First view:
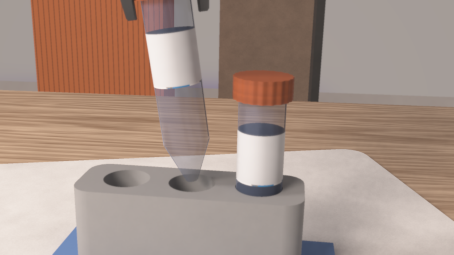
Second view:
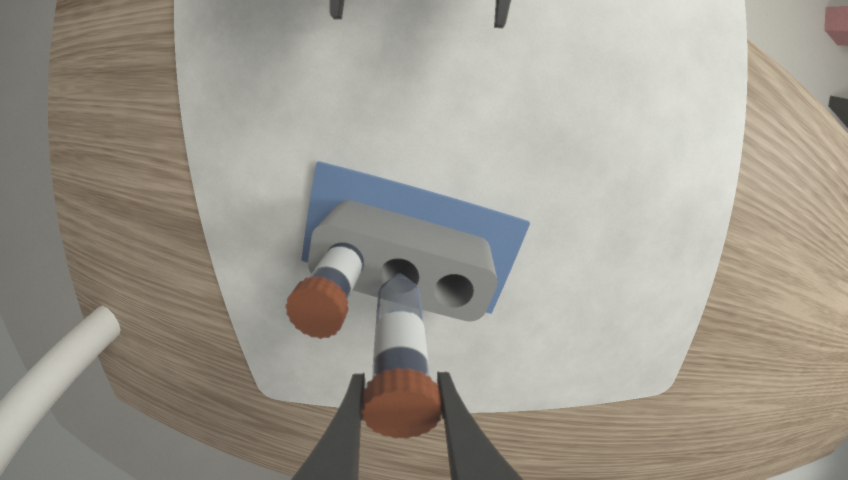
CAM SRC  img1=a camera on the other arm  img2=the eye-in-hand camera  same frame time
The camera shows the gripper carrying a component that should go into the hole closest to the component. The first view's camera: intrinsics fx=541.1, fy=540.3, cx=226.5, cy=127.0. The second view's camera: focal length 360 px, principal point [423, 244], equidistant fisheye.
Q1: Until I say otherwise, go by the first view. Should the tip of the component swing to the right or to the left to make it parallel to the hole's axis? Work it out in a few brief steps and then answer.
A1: Tip at [192, 179]
50 mm back along its center line: [176, 71]
If it were straight, that would be at [192, 70]
The difference has a component of 16.4 px to the left
At about 2.37 px/mm, that's 16.4 / 2.37 = 6.9 mm
Its rear end leans asin(6.9 / 50) = 8° that way, so its tip points to the right
Answer: left

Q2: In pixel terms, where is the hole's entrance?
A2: [192, 182]

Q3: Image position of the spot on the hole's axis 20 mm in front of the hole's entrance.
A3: [192, 140]

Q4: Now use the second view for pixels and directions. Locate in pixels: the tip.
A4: [398, 277]

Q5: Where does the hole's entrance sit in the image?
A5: [399, 276]

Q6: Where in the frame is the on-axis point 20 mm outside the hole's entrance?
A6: [393, 296]

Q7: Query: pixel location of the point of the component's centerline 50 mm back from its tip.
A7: [399, 338]

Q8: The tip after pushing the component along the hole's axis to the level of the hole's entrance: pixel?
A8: [399, 276]

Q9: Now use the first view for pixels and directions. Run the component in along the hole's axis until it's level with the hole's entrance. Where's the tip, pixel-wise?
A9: [192, 182]

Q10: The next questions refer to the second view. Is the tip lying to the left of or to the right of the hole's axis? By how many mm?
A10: left, 0.1 mm
